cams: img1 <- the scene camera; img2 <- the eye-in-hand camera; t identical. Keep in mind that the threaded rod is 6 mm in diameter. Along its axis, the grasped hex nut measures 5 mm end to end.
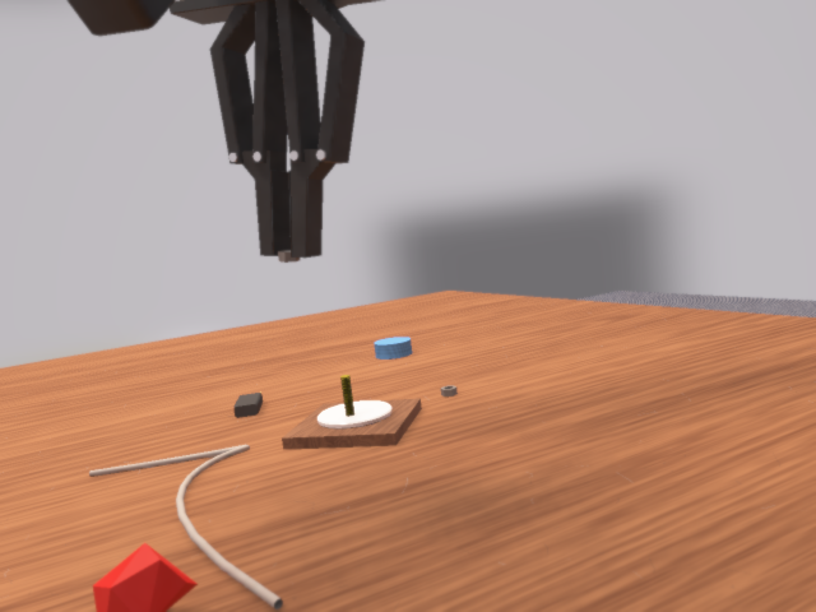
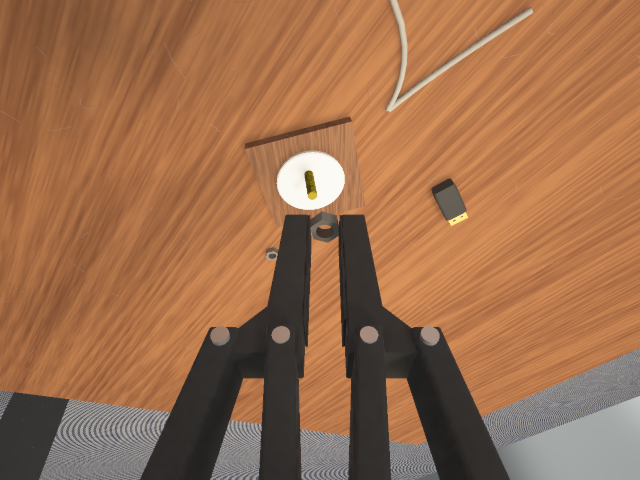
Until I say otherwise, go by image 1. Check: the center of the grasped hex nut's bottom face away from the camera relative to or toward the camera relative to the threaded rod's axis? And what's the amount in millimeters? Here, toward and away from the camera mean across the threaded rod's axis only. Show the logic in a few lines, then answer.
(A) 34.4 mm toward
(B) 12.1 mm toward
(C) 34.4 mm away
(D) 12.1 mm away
Image 1: leading end at [289, 261], threaded rod at [345, 375]
Image 2: leading end at [325, 222], threaded rod at [312, 196]
Let g be the gap along the axis, d the offset away from image 1's camera, and s the offset to the right in image 1
s ≈ -21.2 mm
In image 1 it looks 61.9 mm out along the axis: 0.98 g + 0.21 d + 0.01 s = 61.9
In image 2 it looks 10.2 mm out along the axis: 0.6 g + 0.71 d + 0.37 s = 10.2
Solving: g = 70.7 mm, d = -34.4 mm
Final answer: A
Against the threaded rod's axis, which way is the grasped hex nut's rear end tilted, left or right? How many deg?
Right, 6°
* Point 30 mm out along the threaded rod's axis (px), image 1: [338, 325]
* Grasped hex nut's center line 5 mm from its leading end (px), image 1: [289, 251]
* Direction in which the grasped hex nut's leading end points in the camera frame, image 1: [0.00, 0.98, 0.20]
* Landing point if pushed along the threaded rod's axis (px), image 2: [307, 131]
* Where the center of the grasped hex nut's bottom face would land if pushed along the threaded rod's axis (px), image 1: [308, 396]
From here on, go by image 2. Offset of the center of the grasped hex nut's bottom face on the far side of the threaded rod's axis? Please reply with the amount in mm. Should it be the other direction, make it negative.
-40.8
